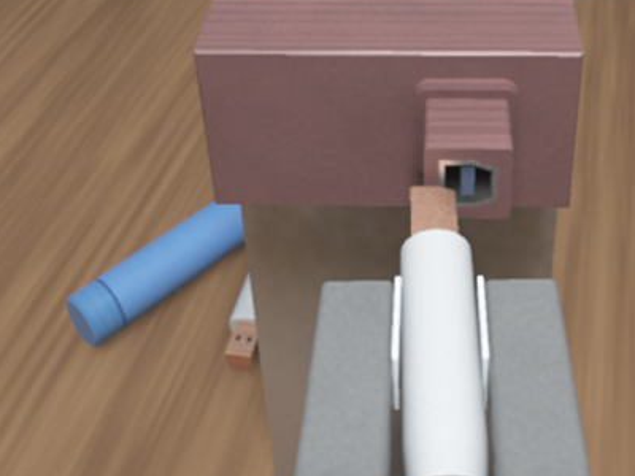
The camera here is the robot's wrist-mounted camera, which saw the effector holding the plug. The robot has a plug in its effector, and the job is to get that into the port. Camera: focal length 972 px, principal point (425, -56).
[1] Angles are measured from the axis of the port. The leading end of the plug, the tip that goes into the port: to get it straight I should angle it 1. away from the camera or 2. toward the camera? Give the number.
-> 1

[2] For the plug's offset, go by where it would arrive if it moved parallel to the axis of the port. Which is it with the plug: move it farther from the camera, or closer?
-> Move it closer to the camera, 2.6 mm.

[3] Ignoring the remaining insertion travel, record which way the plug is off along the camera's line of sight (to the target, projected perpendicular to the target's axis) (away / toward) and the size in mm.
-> Away, 2.6 mm

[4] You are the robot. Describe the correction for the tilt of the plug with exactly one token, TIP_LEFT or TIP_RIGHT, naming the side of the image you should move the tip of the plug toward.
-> TIP_RIGHT

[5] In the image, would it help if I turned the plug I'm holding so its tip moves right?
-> Yes

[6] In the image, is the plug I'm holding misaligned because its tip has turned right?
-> No

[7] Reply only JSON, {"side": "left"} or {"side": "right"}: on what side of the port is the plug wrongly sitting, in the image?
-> {"side": "left"}

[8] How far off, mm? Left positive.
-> 5.9 mm

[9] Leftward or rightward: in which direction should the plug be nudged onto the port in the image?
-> Rightward
